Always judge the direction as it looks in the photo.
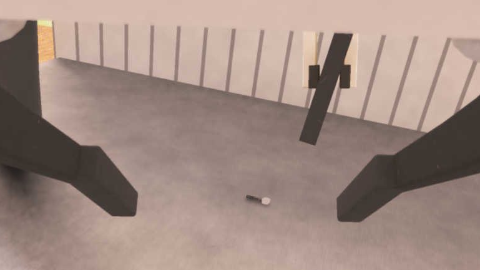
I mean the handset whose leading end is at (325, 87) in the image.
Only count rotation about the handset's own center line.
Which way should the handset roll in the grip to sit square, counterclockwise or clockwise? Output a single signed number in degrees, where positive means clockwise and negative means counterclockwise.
-17.4
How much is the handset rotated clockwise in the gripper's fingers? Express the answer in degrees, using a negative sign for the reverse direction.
17.4
